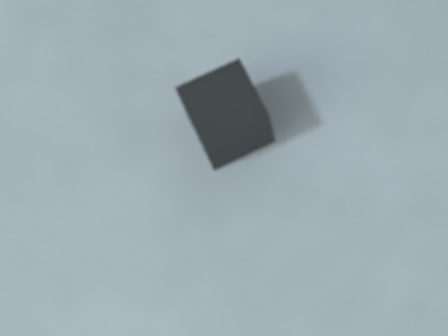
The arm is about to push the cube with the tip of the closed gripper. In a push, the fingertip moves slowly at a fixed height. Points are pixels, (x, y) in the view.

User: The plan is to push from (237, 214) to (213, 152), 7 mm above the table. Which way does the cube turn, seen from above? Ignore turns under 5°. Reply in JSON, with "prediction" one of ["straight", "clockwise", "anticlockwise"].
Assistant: {"prediction": "clockwise"}
